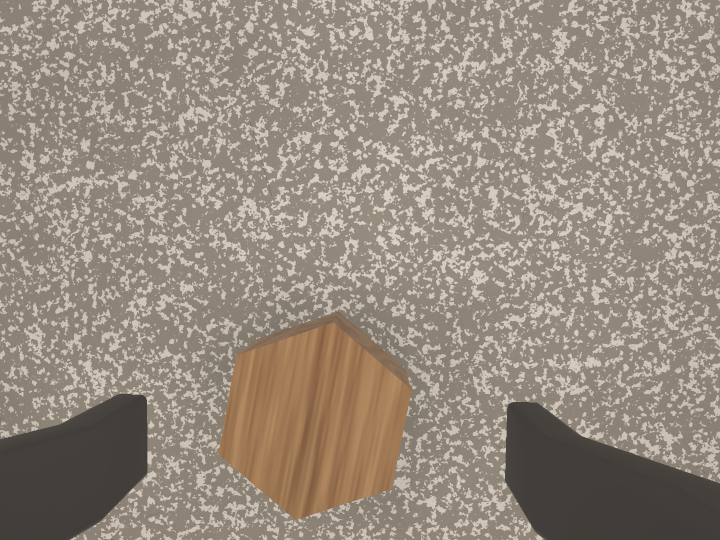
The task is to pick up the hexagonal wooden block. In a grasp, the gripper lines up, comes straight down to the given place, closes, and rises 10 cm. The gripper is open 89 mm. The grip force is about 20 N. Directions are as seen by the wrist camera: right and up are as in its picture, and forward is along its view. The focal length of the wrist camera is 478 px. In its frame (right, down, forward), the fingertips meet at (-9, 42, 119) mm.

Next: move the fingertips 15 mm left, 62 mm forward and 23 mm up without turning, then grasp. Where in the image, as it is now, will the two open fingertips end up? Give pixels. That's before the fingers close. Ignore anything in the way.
(180, 318) and (415, 322)

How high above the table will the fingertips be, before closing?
8 mm

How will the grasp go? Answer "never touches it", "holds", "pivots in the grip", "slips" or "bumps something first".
slips
